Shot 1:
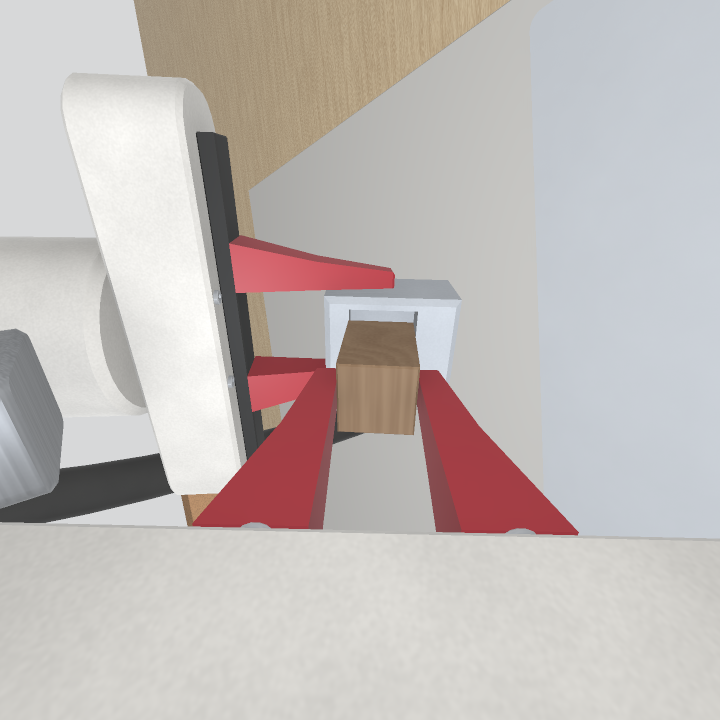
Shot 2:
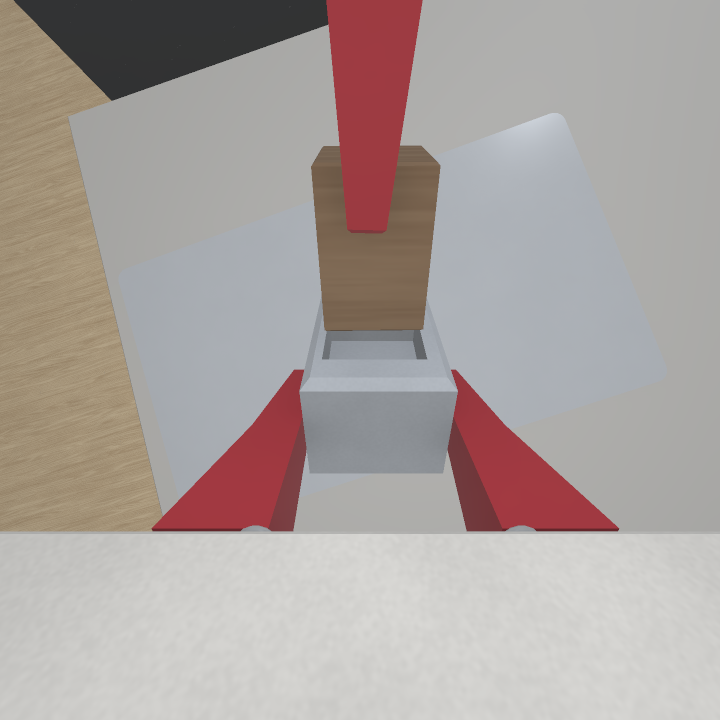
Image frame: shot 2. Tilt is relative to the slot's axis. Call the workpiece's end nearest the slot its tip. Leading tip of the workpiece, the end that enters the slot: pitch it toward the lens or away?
Toward the lens
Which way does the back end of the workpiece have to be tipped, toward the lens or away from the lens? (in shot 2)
Away from the lens
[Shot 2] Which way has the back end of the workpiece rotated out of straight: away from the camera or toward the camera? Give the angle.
Toward the camera, 3°
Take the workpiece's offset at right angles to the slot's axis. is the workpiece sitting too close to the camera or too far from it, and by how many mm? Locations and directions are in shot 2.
too close to the camera, 1.0 mm
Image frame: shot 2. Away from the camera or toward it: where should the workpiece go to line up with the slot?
Away from it
